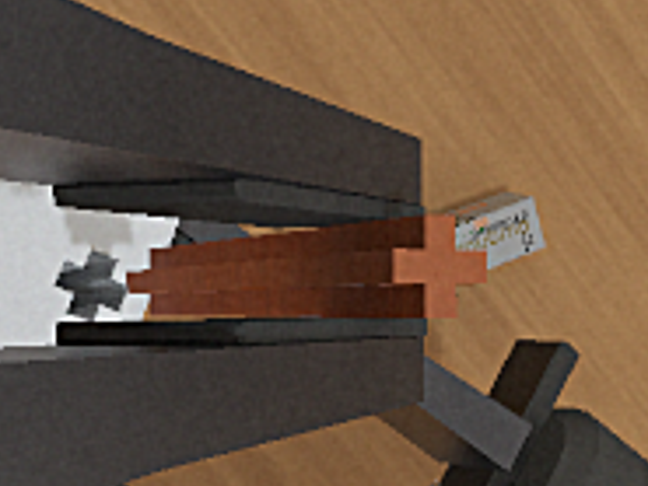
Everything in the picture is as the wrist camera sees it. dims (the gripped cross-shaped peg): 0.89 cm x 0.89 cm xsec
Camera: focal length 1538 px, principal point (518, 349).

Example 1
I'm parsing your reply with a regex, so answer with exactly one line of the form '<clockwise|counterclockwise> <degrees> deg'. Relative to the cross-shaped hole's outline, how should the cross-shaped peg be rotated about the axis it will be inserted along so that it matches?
clockwise 22.5 deg
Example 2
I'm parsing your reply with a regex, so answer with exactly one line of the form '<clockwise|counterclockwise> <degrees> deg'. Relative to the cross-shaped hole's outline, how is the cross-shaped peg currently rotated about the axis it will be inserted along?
counterclockwise 22.5 deg
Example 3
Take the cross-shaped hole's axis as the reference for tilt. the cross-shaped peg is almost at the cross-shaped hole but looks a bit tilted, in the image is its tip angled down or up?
its tip is angled up.
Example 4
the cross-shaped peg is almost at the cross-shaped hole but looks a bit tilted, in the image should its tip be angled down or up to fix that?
its tip should be angled down.
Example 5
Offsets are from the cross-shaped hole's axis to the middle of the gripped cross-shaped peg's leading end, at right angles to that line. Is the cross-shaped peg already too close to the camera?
No
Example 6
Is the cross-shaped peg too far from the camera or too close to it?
Too far from the camera, by 1.6 mm.
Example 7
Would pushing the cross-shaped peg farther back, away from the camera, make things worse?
Yes
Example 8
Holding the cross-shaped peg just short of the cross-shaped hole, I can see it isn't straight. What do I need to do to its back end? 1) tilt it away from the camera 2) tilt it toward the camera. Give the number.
1
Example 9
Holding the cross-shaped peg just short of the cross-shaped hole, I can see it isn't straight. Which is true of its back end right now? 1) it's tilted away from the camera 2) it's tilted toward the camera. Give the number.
2
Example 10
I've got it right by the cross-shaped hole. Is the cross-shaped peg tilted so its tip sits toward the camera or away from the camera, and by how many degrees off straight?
Tip away from the camera, 3.1°
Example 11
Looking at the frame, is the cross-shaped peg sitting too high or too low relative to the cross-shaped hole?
Too low
